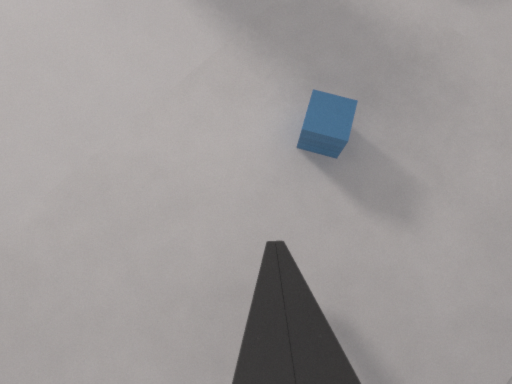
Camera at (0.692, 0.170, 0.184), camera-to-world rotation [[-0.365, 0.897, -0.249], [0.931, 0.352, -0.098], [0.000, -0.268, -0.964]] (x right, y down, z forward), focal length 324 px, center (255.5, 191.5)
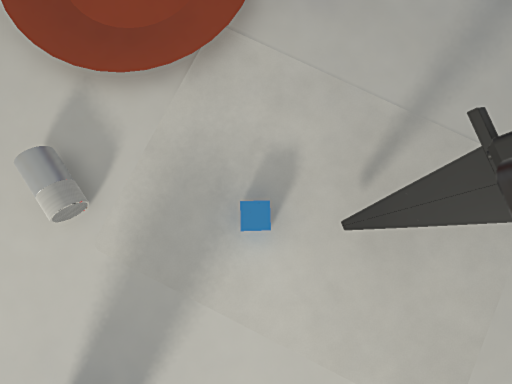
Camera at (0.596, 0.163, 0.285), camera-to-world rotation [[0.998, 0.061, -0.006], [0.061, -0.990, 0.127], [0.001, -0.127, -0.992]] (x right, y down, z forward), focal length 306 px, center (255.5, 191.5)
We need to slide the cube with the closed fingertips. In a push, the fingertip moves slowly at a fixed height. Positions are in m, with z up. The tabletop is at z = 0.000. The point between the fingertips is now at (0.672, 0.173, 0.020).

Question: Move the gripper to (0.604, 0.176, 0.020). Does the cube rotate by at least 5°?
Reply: No
